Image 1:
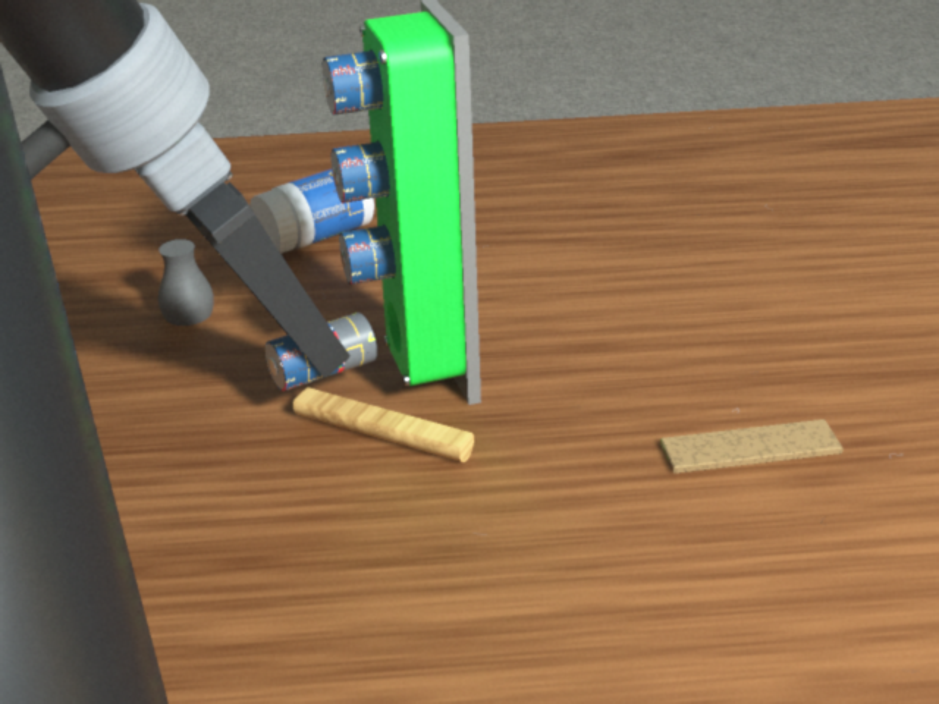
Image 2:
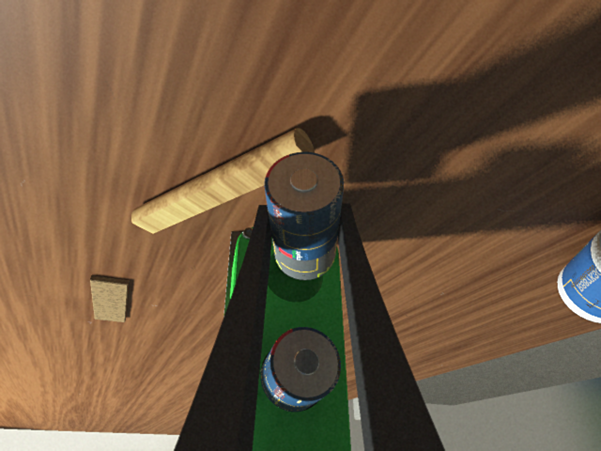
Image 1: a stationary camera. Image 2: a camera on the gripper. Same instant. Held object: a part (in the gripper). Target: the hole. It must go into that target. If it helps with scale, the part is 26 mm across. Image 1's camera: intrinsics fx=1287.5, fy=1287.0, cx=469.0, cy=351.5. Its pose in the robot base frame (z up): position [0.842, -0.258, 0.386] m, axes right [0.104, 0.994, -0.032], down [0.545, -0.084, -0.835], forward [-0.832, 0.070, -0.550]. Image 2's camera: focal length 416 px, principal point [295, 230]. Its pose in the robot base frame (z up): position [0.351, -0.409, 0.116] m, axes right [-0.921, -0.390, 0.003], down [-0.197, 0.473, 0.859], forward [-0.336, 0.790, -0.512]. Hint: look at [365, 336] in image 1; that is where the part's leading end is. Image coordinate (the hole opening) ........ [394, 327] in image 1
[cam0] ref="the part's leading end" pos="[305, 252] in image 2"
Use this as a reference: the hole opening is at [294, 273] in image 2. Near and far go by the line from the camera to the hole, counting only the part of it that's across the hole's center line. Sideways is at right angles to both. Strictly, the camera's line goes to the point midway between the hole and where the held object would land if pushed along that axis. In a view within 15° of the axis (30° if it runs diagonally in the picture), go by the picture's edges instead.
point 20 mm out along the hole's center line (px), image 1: [356, 334]
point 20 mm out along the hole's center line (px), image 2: [303, 253]
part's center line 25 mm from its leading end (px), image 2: [304, 221]
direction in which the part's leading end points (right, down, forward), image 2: [0.03, 0.51, 0.86]
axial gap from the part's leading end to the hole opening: 15.0 mm
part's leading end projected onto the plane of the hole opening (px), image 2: [298, 267]
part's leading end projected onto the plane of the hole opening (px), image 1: [393, 331]
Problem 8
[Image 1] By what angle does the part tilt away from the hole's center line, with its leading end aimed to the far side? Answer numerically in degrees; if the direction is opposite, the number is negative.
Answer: 11
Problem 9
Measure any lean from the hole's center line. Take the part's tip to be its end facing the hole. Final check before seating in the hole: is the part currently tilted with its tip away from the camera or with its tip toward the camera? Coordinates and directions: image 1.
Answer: It is tilted with its tip 11° away from the camera.
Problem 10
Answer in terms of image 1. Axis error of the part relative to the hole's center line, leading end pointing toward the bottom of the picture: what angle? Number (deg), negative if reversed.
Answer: -7
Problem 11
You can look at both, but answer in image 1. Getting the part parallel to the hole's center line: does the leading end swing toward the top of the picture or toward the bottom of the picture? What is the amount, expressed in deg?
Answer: 7° down
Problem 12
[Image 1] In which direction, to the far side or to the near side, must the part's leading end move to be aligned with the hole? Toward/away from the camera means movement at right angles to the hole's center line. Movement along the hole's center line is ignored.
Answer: near side
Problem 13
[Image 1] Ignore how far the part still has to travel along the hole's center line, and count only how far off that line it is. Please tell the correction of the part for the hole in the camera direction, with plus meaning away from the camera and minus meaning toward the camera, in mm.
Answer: -3.5 mm
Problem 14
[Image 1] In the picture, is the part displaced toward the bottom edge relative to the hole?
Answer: Yes
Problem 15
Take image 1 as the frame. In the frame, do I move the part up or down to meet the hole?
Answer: up
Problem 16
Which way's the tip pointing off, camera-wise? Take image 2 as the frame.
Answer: Away from the camera.
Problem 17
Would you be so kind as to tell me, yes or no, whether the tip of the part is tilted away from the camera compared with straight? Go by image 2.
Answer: Yes
